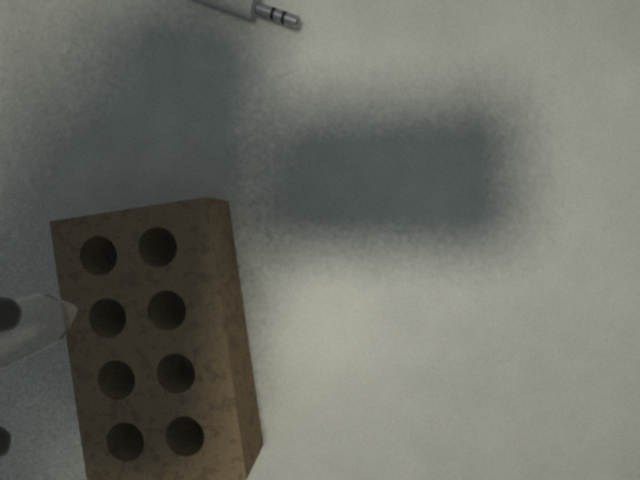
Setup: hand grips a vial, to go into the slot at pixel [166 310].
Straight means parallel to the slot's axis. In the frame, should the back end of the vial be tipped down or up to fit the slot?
up
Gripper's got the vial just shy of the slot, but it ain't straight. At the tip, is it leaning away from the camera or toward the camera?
Away
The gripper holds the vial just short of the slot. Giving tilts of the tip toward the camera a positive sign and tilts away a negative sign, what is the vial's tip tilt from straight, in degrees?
-5.6°
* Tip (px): (71, 310)
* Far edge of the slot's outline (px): (148, 316)
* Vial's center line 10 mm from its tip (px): (35, 323)
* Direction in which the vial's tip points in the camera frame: [0.00, -0.04, 1.00]
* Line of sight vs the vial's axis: 32.5°
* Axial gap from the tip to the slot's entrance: 35.5 mm
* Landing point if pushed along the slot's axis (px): (161, 284)
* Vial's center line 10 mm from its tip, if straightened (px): (29, 321)
